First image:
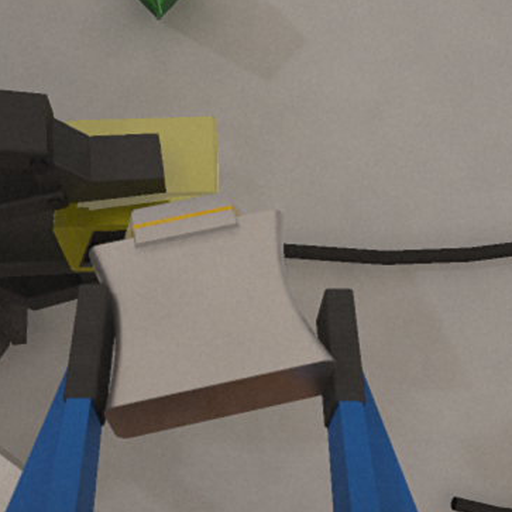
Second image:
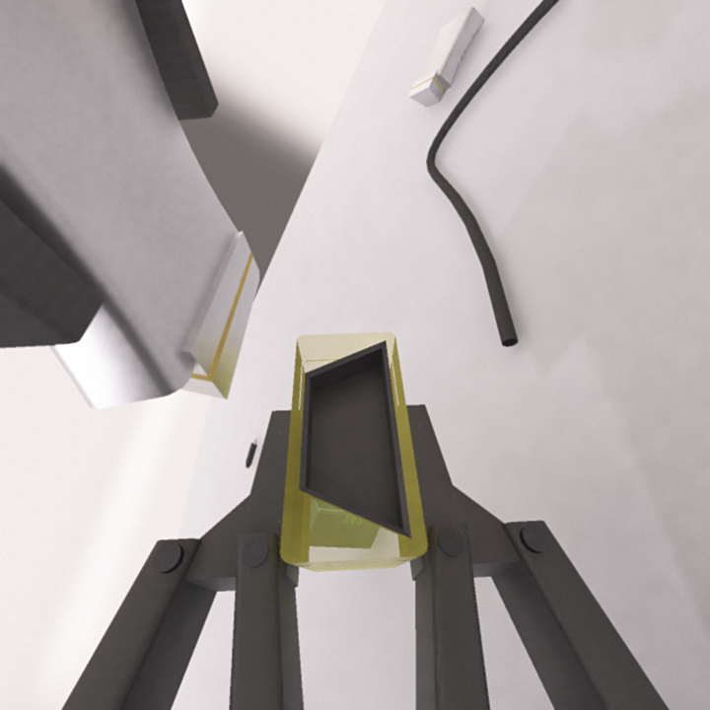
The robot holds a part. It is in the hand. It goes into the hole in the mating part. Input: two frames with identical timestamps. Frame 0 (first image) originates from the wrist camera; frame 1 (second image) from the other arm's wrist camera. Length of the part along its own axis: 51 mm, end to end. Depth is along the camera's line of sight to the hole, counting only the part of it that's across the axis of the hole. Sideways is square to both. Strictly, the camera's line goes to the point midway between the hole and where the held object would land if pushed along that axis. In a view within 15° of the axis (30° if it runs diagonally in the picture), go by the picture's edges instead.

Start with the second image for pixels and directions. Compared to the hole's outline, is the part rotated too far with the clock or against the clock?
against
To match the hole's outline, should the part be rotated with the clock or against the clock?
with
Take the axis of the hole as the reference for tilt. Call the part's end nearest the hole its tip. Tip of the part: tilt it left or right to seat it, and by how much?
Left by 5°
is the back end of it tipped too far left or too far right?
left
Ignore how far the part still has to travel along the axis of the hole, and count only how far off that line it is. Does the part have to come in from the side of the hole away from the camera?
Yes
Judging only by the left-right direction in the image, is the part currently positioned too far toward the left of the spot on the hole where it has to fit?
Yes
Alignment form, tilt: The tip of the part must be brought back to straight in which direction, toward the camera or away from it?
The tip must be brought back 13° away from the camera.
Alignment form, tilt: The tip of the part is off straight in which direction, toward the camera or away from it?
The tip is off straight by 13° toward the camera.
